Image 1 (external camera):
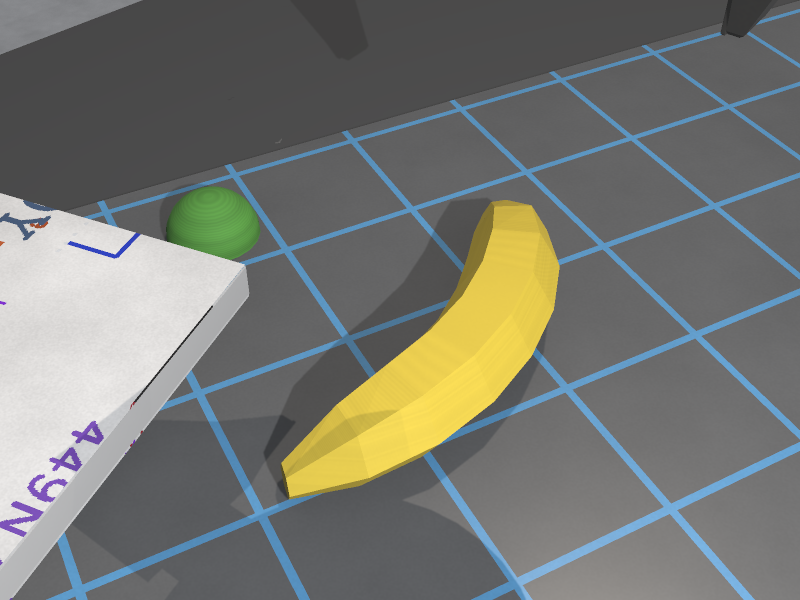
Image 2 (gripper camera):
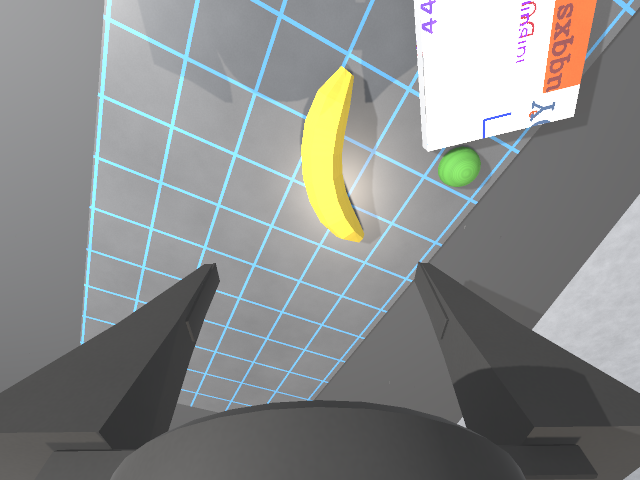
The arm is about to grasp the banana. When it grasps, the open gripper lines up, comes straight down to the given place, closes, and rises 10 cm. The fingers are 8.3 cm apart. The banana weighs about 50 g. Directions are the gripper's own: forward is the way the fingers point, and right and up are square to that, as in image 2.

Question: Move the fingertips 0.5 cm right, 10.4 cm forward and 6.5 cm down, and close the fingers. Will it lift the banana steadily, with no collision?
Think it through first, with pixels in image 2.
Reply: Open fingertips: (273, 254) and (372, 254)
Their height above the table: 1.5 cm
Way in: clear.
Between the pads: nothing. They close 0.9 cm to the side of it.
Answer: No

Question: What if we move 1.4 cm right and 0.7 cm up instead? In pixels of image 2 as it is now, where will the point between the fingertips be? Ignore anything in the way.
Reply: (352, 258)

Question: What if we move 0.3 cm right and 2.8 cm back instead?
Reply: (325, 323)

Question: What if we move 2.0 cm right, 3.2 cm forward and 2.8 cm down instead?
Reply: (353, 274)

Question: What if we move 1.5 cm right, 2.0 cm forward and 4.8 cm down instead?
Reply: (344, 316)
